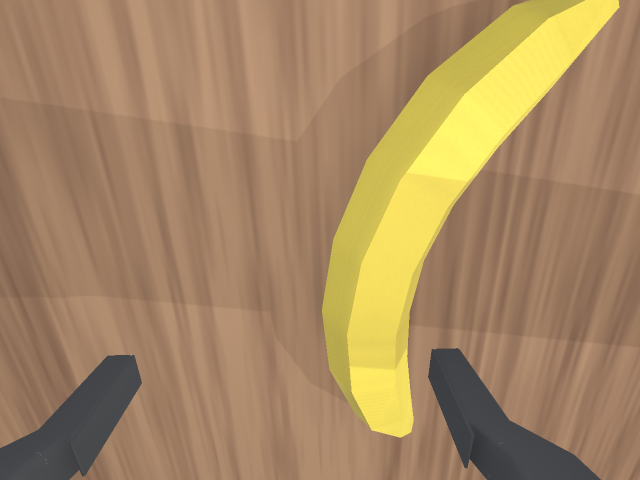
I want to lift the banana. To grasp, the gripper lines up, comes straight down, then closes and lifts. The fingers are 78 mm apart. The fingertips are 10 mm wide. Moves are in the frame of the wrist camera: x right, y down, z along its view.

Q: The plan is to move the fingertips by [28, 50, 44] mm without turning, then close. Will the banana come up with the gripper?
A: No.

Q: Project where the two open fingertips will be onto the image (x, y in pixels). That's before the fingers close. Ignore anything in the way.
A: [268, 452] and [465, 448]
